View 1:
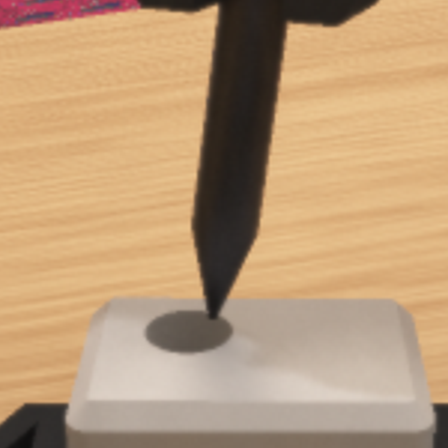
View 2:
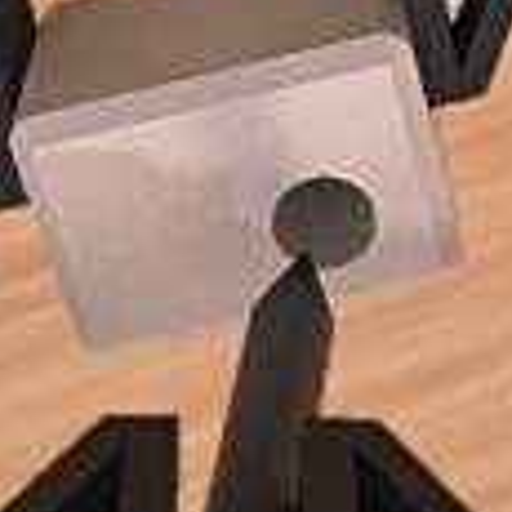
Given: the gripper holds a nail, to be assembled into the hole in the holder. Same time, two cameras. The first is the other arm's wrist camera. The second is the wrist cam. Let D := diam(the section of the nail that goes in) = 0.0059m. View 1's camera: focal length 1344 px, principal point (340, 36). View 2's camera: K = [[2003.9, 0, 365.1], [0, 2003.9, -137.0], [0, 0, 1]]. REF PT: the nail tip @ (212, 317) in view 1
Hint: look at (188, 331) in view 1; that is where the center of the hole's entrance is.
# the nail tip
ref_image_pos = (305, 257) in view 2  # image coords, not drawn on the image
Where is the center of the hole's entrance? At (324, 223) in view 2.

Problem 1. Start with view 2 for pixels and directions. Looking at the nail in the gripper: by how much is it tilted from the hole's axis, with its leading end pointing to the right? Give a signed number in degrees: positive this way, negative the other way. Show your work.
Leading end at (305, 257)
20 mm back along its center line: (272, 420)
If it were straight, that would be at (309, 423)
The difference has a component of 37.0 px to the left
At about 15.86 px/mm, that's 37.0 / 15.86 = 2.3 mm
Its tail end leans asin(2.3 / 20) = 7° that way, so its leading end points to the right
Answer: +7
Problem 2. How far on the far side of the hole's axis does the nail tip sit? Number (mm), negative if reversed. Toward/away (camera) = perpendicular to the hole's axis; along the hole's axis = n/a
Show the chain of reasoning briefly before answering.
View 2: leading end at (305, 257), hole at (324, 223)
View 1: leading end at (212, 317), hole at (188, 331)
Let g be the gap along the axis, d the offset away from view 2's camera, and s the offset to the right in view 2
s ≈ -1.5 mm
In view 2 it looks 2.3 mm out along the axis: 0.5 g + 0.86 d + 0.01 s = 2.3
In view 1 it looks 1.2 mm out along the axis: 0.88 g + 0.47 d + 0.13 s = 1.2
Solving: g = 0.2 mm, d = 2.6 mm
Answer: +2.6
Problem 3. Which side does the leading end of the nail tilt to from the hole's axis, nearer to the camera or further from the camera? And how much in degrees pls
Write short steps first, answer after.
Leading end at (305, 257)
20 mm back along its center line: (272, 420)
If it were straight, that would be at (309, 423)
The difference has a component of 3.3 px nearer to the camera
At about 13.36 px/mm, that's 3.3 / 13.36 = 0.2 mm
Its tail end leans asin(0.2 / 20) = 1° that way, so its leading end points further from the camera
Answer: further, 1°
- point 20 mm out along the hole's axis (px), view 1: (189, 115)
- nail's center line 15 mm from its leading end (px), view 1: (233, 163)
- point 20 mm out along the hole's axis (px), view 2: (331, 385)
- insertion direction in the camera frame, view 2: [-0.04, -0.34, 0.94]
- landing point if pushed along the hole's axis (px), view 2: (305, 255)
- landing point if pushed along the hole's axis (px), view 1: (212, 318)
